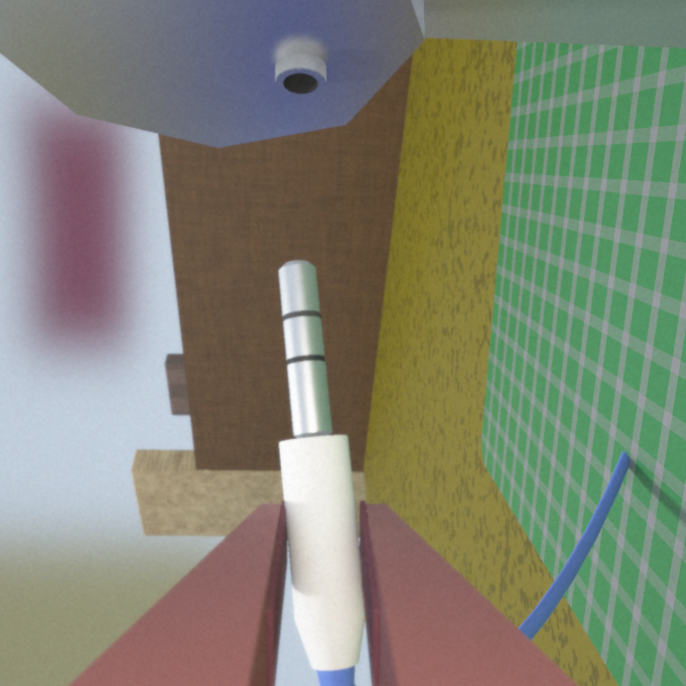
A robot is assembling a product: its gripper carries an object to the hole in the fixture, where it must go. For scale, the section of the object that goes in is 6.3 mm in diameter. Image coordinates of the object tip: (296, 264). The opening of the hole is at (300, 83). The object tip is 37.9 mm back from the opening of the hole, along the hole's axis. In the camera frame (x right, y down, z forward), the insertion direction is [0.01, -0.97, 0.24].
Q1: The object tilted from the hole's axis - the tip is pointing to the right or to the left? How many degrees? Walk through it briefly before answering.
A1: Tip at (296, 264)
50 mm back along its center line: (325, 566)
If it were straight, that would be at (290, 569)
The difference has a component of 35.8 px to the right
At about 6.4 px/mm, that's 35.8 / 6.4 = 5.6 mm
Its rear end leans asin(5.6 / 50) = 6° that way, so its tip points to the left
Answer: Left, 6°

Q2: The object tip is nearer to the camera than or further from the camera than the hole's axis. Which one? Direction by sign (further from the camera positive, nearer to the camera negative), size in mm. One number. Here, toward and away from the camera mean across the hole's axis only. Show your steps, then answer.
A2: Tip at (296, 264), hole at (300, 83)
Gap along the axis ≈ 37.9 mm
Pushed straight in, it lands at (300, 71)
Its miss has a component of 12.6 px nearer to the camera
Scale that way ≈ 3.22 px/mm
Offset = 12.6 / 3.22 = 3.9 mm
Answer: -3.9

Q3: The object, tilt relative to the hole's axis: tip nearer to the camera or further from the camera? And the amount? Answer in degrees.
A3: Nearer, 2°
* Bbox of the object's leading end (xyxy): [283, 260, 309, 268]
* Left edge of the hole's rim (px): (283, 82)
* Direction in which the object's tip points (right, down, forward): [-0.10, -0.98, 0.20]
